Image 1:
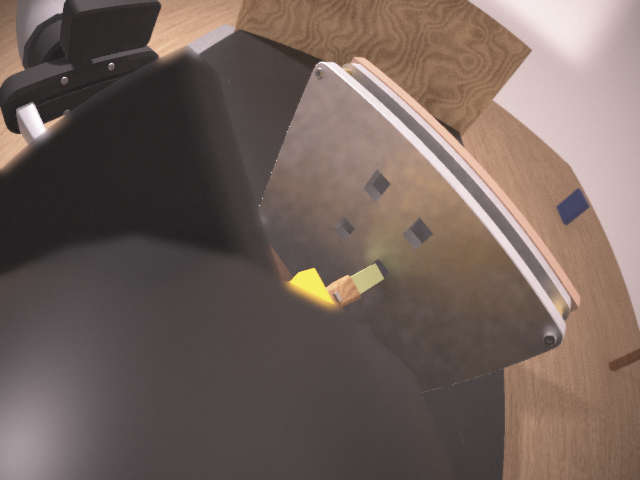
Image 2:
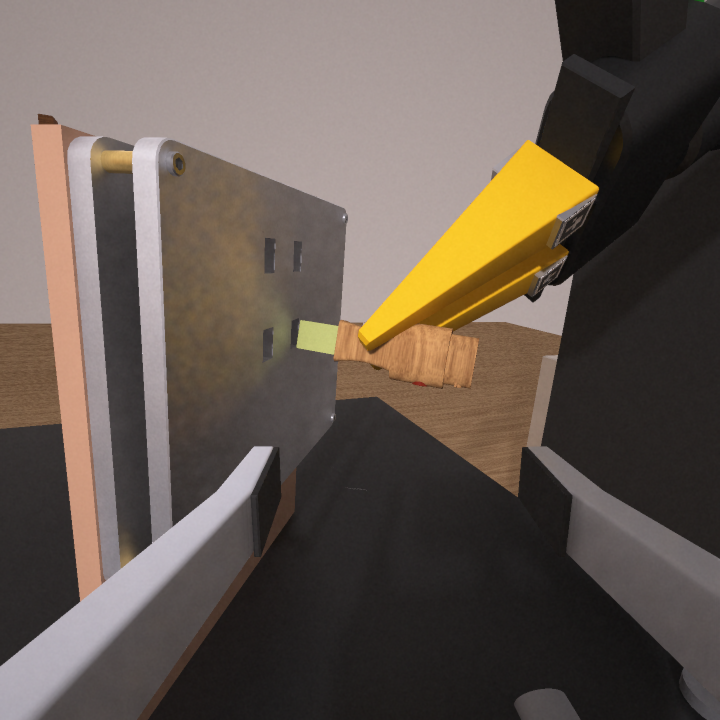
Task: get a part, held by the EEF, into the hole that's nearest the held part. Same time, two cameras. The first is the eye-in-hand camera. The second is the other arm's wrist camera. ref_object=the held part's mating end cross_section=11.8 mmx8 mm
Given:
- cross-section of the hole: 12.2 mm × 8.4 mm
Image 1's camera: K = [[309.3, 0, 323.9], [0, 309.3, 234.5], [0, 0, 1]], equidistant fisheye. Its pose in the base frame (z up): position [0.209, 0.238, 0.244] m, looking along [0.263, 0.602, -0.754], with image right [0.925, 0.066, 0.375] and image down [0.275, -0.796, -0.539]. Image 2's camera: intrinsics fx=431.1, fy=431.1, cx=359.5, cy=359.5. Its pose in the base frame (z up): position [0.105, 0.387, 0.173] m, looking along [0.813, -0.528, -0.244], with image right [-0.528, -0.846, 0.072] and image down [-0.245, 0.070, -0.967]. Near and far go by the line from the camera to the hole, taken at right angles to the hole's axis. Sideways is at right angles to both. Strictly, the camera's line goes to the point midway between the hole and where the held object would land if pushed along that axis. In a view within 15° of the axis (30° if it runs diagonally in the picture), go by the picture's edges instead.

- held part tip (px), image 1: (372, 274)
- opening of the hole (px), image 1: (376, 271)
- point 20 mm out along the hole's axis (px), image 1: (348, 291)
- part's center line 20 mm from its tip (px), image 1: (341, 293)
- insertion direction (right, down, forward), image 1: [0.71, -0.35, 0.61]
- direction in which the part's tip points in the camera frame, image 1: [0.76, -0.33, 0.57]
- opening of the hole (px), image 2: (294, 333)
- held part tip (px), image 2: (301, 334)
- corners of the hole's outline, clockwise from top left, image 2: (291, 320), (299, 318), (298, 345), (290, 349)
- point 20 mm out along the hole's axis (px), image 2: (339, 338)
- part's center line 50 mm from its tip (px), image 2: (416, 353)
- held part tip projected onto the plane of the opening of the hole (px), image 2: (294, 333)
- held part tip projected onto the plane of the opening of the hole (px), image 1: (376, 271)
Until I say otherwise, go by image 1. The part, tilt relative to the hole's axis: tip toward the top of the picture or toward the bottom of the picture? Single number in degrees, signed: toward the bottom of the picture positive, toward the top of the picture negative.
3.0
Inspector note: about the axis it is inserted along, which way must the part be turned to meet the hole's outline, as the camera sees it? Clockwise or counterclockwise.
counterclockwise
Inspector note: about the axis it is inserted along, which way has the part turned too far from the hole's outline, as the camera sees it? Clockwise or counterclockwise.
clockwise
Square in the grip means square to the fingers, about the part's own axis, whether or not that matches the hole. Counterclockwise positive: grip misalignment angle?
+24.1°
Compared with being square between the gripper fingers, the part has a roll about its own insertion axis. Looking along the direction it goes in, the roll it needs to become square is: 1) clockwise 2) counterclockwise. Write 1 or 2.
1
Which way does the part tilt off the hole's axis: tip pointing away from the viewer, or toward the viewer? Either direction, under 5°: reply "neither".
neither
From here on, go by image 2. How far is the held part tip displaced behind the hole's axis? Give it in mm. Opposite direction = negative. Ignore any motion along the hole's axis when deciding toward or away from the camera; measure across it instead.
0.0
